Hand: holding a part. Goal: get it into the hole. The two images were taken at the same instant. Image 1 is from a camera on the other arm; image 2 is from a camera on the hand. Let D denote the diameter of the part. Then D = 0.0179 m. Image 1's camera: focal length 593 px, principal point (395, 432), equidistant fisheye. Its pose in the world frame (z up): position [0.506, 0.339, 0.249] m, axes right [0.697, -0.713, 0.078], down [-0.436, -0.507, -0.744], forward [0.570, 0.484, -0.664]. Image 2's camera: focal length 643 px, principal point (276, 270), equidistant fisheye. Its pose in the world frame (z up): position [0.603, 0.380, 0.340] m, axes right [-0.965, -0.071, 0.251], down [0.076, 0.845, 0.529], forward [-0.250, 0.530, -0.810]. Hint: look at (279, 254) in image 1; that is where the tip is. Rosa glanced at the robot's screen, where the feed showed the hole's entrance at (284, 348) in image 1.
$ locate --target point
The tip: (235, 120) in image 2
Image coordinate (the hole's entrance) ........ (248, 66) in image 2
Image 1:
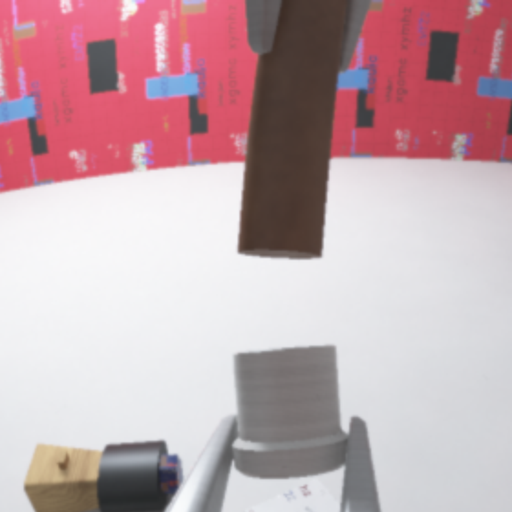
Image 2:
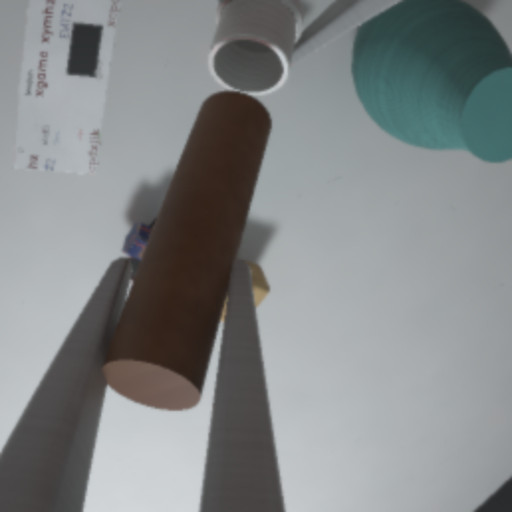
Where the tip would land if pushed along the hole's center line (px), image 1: (284, 348)

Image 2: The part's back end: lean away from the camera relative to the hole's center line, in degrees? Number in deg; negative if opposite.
-6

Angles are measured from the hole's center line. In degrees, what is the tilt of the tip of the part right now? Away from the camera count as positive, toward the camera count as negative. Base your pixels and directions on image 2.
+6°
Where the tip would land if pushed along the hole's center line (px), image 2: (247, 67)
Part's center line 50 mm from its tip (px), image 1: (301, 36)
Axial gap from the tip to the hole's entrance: 19.4 mm
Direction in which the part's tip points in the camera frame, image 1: [-0.07, 0.98, 0.19]
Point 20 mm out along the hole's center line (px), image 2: (235, 121)

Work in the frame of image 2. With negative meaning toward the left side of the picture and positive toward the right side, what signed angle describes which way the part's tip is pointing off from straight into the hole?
+4°
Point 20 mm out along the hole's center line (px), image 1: (279, 252)
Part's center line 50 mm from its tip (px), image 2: (180, 287)

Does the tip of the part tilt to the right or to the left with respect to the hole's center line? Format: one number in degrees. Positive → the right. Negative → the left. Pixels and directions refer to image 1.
-6
